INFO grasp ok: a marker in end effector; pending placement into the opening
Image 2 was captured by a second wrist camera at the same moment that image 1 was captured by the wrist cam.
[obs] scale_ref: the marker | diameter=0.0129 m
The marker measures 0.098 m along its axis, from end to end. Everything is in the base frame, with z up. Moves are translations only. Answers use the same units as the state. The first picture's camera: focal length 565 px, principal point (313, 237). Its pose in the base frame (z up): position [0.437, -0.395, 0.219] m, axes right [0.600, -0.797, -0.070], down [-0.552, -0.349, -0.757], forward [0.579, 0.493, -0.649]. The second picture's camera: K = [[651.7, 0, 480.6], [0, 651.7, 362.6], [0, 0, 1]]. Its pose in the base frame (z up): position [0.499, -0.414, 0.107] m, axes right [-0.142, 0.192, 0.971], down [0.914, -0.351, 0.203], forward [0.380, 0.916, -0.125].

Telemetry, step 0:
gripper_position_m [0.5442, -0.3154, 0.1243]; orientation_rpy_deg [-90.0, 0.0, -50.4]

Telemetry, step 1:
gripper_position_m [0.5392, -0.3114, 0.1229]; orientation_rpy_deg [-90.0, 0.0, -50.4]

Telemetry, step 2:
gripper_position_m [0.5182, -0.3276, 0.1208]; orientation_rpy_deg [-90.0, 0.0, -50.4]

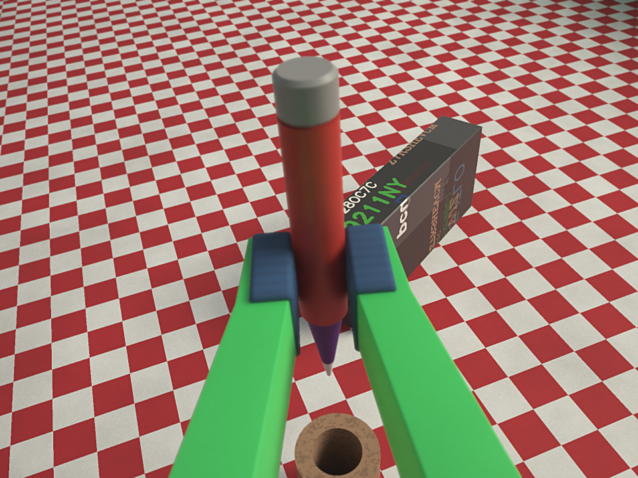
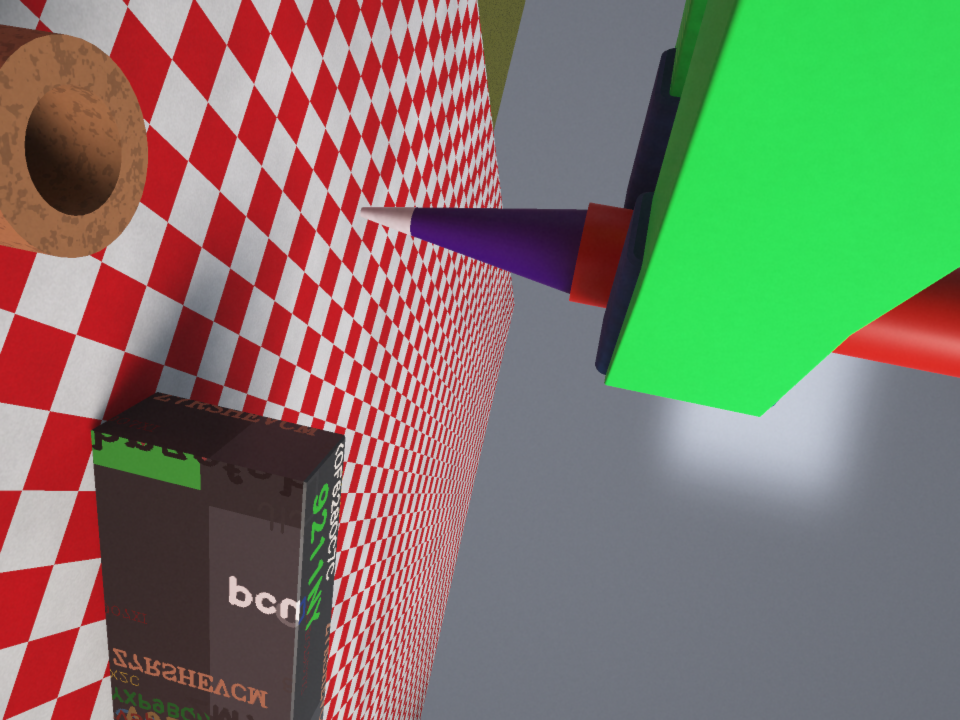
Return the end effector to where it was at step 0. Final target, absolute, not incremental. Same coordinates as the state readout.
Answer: [0.5442, -0.3154, 0.1243]
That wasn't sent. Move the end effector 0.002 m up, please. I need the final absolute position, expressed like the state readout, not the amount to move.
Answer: [0.5182, -0.3276, 0.1228]
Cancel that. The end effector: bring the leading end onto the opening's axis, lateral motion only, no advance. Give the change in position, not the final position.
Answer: [-0.0014, -0.0018, 0.0000]
